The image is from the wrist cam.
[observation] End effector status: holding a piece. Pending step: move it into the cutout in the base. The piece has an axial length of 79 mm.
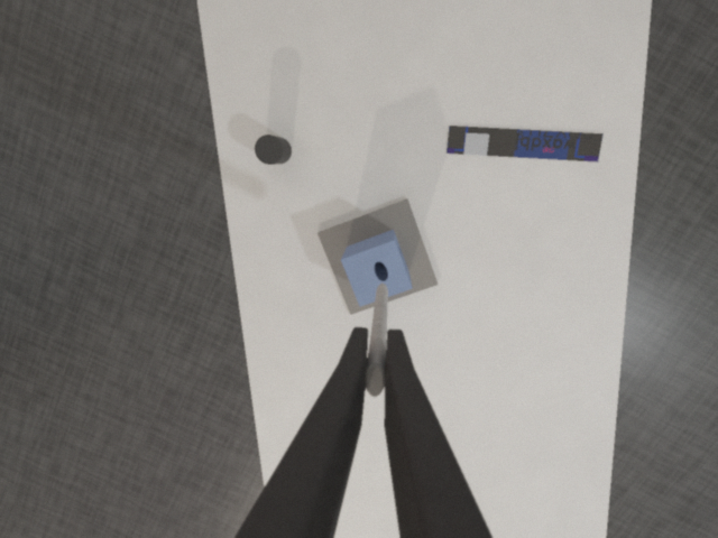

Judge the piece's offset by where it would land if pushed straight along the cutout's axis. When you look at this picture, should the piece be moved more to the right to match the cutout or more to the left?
left

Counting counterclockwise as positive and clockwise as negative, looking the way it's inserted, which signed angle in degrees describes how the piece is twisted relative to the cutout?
-23°
